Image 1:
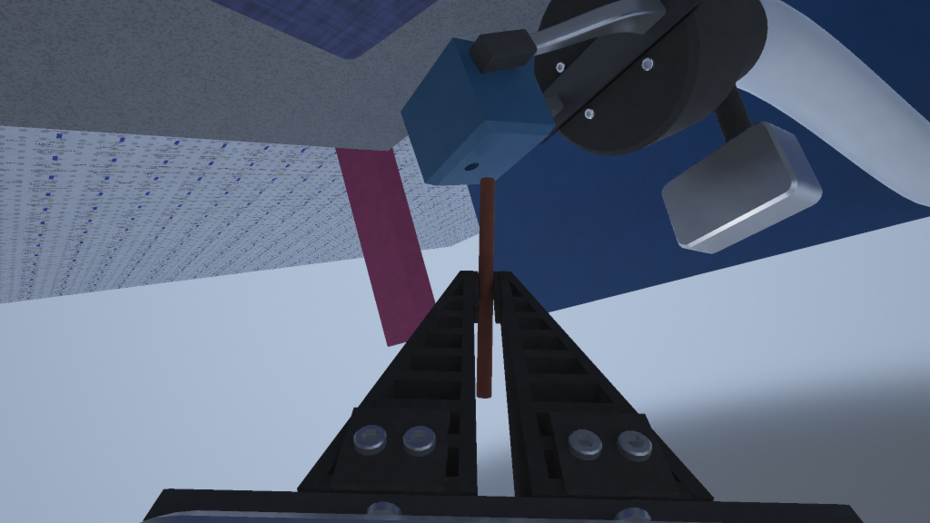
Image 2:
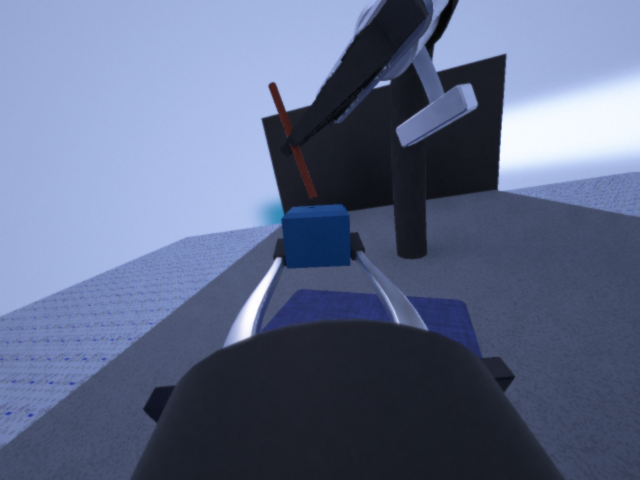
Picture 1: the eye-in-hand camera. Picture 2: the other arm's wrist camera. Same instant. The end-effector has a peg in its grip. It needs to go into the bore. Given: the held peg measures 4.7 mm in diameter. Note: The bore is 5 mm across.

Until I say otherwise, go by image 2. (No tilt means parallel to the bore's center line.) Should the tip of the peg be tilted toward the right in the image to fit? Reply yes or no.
no

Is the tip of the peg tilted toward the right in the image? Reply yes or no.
yes

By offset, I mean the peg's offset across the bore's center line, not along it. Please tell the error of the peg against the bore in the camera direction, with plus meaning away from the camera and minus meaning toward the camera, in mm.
-3 mm

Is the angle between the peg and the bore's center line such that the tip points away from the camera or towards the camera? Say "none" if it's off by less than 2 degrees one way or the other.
towards

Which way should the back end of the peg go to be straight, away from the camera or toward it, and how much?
Toward the camera, 14 degrees.

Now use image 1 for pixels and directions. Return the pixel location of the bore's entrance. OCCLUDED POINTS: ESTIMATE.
(471,166)

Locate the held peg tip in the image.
(487,179)

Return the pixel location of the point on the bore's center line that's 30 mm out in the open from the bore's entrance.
(503,252)

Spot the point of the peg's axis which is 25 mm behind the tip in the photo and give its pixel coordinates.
(486,256)

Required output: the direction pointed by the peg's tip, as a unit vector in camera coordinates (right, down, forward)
[0.02, -0.99, 0.10]

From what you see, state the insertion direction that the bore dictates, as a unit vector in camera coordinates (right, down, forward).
[-0.32, -0.92, 0.22]

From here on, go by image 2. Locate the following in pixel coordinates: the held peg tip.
(313,197)

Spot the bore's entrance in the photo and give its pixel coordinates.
(311,207)

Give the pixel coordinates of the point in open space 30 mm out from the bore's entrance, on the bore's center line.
(307,154)

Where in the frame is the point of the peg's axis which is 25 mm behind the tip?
(298,157)

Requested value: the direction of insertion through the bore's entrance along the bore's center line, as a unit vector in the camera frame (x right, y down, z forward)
[0.06, 0.96, 0.28]

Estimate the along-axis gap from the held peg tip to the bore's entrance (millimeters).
6

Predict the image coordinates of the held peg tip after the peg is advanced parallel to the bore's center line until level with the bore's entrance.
(314,207)

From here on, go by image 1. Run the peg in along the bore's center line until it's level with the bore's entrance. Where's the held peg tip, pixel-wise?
(481,163)

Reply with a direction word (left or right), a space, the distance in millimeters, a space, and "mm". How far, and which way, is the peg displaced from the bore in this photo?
right 3 mm

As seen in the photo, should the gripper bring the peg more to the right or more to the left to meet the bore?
It should bring it more to the left.
